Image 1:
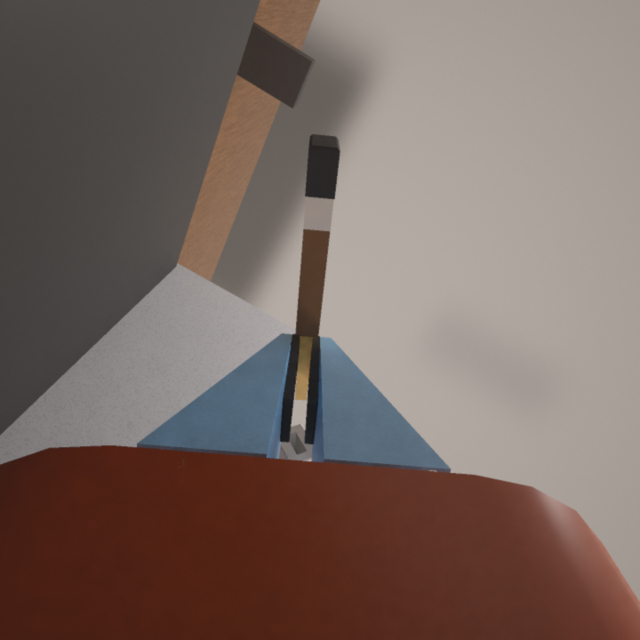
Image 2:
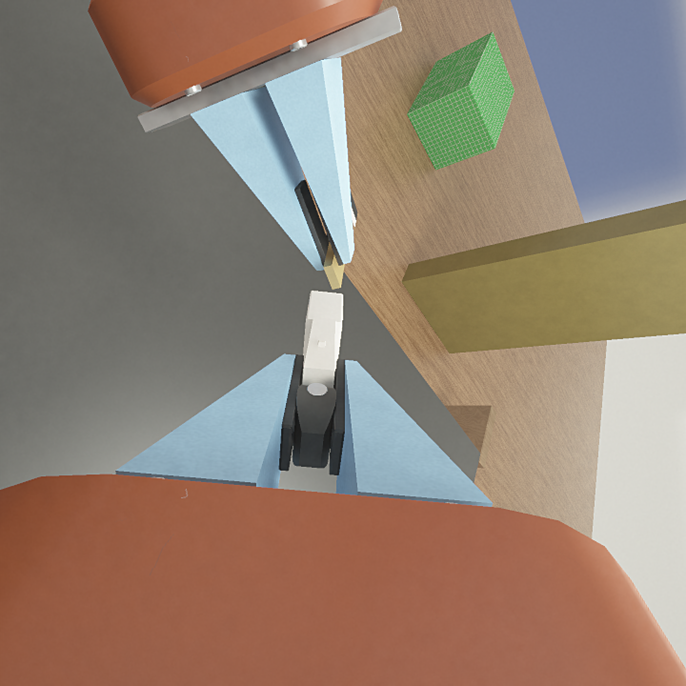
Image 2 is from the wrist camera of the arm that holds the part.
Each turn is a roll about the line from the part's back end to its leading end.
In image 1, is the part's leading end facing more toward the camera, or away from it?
toward
